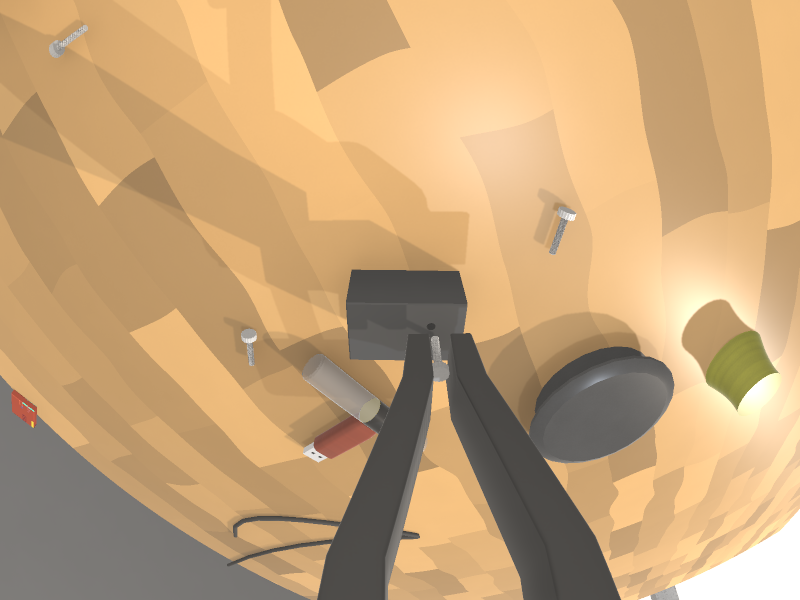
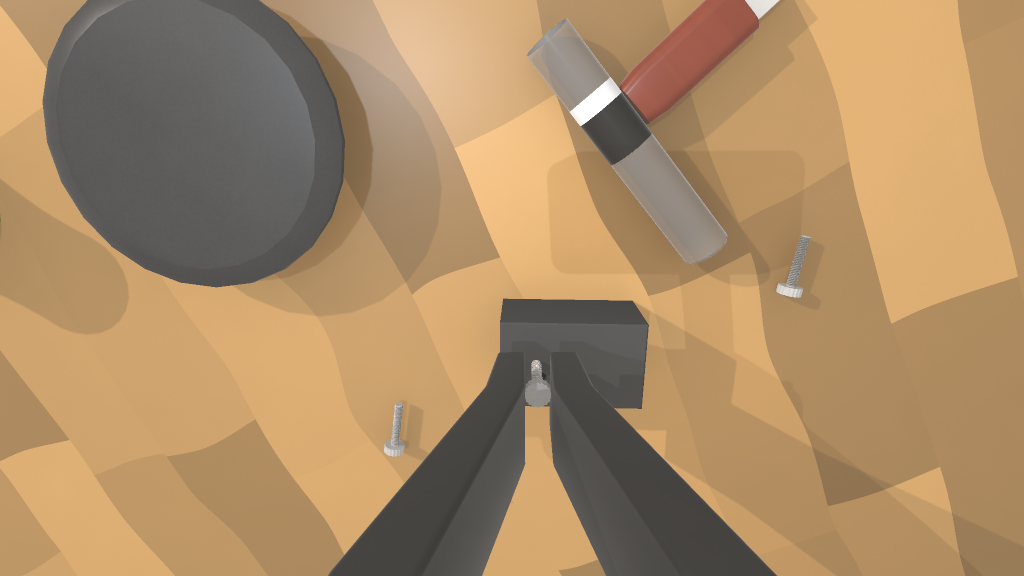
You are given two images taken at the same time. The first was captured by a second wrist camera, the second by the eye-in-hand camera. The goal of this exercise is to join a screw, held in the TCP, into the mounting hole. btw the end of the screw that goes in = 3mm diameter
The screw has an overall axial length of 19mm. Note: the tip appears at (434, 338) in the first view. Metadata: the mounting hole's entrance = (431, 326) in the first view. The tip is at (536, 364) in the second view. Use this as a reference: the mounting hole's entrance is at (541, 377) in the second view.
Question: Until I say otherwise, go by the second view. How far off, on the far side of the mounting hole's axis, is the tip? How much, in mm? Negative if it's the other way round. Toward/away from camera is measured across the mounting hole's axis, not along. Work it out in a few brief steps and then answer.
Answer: The second view: tip at (536, 364), mounting hole at (541, 377)
The first view: tip at (434, 338), mounting hole at (431, 326)
Let g be the gap along the axis, d the offset away from the second view's camera, and s the offset to the right in the second view
s ≈ -1.3 mm
In the second view it looks -3.9 mm out along the axis: 0.44 g + 0.9 d + 0.01 s = -3.9
In the first view it looks 4.6 mm out along the axis: 0.62 g - 0.78 d - 0.06 s = 4.6
Solving: g = 1.2 mm, d = -4.9 mm
So: -4.9
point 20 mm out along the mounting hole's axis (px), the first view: (435, 364)
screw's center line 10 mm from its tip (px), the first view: (437, 356)
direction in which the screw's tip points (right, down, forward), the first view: [-0.01, -0.56, 0.83]
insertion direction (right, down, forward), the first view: [-0.01, -0.56, 0.83]
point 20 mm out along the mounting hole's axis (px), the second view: (543, 411)
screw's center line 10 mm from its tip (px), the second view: (537, 379)
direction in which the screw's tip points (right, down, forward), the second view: [0.04, -0.27, 0.96]
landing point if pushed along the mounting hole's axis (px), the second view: (536, 362)
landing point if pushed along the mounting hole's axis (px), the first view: (434, 336)

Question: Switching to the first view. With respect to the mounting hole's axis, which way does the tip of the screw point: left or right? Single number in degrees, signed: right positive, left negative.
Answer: 0
